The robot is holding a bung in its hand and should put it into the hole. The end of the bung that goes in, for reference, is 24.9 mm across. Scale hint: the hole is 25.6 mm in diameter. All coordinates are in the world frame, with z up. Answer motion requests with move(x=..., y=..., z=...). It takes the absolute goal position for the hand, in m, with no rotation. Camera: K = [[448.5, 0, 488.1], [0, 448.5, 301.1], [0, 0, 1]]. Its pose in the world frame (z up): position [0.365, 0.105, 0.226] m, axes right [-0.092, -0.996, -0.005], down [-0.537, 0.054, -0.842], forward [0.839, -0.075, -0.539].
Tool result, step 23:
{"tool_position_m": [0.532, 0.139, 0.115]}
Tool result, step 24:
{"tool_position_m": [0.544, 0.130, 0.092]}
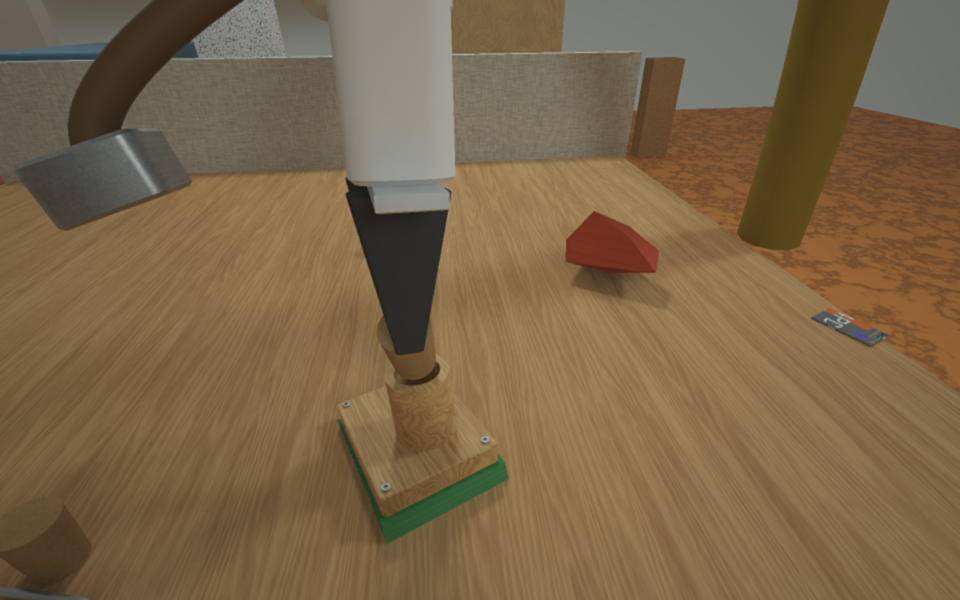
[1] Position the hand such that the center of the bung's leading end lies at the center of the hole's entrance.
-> move(x=0.545, y=0.130, z=0.084)
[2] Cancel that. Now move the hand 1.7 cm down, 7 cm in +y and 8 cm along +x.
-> move(x=0.624, y=0.200, z=0.075)
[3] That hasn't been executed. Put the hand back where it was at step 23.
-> move(x=0.532, y=0.139, z=0.115)
